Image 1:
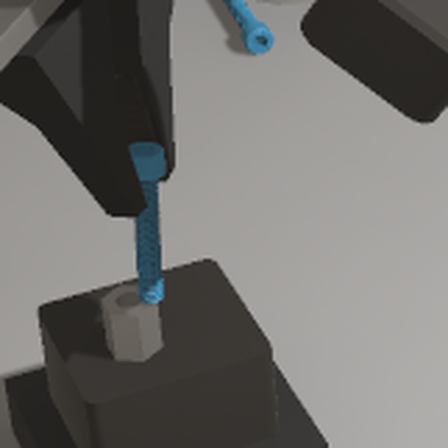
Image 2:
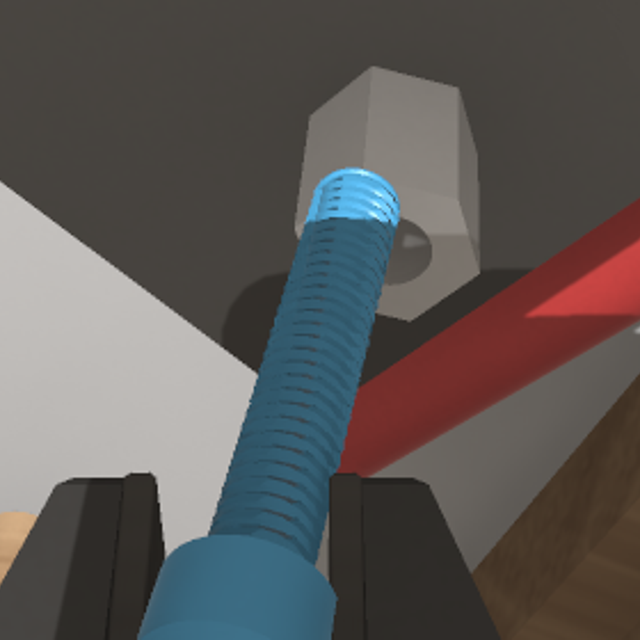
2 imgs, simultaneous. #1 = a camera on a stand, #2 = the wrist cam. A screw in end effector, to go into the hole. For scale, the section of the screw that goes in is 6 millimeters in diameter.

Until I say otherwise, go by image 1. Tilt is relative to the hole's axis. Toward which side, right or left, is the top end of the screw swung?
right
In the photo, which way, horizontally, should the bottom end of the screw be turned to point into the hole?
Right
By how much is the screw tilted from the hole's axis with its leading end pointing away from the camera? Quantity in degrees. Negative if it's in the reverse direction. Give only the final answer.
-5
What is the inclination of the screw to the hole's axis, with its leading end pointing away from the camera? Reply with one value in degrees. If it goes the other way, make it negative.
-5
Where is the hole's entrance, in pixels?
[129, 300]
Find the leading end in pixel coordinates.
[150, 297]
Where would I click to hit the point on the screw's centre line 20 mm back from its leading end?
[147, 222]
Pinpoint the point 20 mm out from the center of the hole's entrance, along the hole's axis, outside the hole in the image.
[120, 230]
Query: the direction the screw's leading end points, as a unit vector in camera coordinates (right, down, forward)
[-0.03, 0.88, 0.47]
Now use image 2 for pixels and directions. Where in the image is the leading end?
[357, 200]
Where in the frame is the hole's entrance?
[387, 251]
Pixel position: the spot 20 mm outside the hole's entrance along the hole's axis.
[374, 469]
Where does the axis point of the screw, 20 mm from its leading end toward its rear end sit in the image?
[299, 412]
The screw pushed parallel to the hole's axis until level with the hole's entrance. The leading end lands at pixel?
[358, 196]
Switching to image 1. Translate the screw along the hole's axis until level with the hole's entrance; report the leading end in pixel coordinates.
[151, 298]
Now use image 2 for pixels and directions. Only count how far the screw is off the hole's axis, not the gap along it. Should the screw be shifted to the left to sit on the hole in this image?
No
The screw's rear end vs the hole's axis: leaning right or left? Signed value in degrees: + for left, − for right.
7
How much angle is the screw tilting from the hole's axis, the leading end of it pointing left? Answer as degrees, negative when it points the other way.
-7
